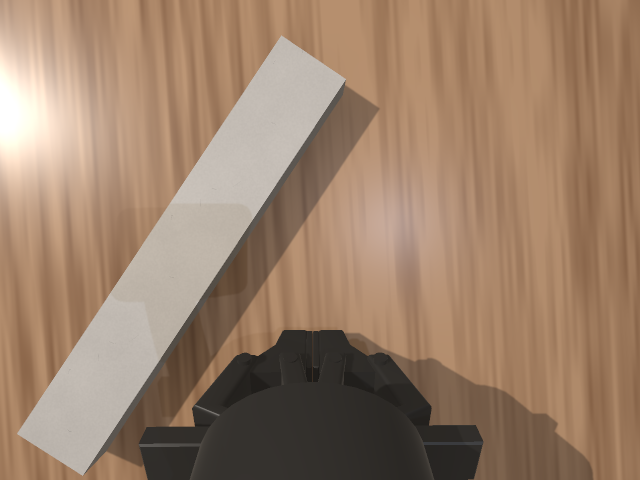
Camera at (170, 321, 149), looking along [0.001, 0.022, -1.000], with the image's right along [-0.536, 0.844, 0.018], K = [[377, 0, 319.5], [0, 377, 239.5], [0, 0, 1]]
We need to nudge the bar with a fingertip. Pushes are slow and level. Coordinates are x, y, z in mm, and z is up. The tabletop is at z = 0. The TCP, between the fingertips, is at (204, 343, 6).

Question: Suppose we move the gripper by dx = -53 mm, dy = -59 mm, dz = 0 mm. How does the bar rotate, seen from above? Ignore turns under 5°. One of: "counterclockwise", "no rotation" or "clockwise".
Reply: counterclockwise

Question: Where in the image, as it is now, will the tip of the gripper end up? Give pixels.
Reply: (254, 140)

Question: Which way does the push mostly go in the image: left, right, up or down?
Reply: up

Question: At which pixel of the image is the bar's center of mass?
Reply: (188, 255)
